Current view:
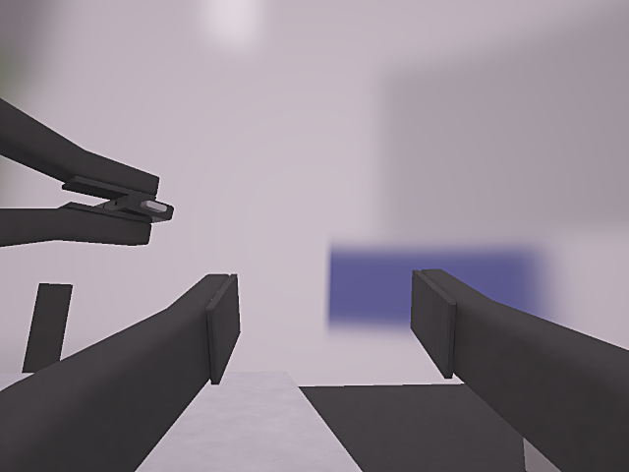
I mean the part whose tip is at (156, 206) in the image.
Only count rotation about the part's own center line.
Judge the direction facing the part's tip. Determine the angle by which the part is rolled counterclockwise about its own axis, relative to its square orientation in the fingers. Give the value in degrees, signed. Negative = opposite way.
-4

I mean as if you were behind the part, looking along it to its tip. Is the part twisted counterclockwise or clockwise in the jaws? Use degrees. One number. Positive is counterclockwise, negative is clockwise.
+4
